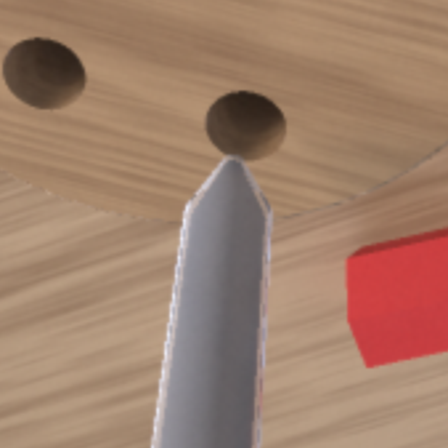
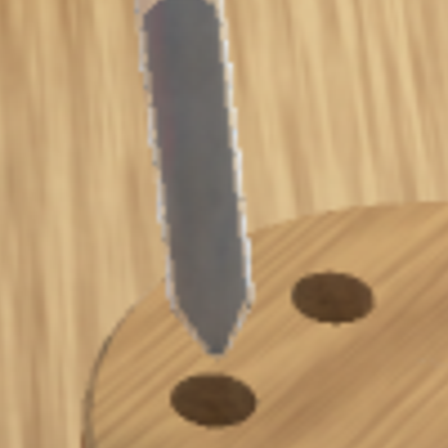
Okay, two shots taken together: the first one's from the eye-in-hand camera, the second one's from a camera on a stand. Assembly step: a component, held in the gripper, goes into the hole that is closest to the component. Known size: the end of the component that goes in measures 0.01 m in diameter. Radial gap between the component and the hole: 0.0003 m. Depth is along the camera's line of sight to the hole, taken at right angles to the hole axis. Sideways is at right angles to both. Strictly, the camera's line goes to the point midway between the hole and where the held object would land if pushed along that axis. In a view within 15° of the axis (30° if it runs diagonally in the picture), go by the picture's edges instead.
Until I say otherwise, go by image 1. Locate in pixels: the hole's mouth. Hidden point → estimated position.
(246, 126)
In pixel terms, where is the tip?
(233, 162)
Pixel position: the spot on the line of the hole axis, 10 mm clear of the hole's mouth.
(227, 175)
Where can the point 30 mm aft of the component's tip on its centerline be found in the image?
(213, 373)
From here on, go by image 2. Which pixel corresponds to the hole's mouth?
(213, 400)
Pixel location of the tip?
(217, 352)
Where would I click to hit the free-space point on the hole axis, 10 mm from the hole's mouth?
(219, 334)
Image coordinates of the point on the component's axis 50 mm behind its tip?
(182, 35)
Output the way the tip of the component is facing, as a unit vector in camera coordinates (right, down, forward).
[0.11, 0.61, 0.78]
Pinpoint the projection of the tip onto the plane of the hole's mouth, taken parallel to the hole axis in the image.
(213, 400)
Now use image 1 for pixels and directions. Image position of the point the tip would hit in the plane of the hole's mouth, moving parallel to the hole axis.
(246, 126)
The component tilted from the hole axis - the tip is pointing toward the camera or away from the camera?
toward
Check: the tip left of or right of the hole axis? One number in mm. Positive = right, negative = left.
0.1
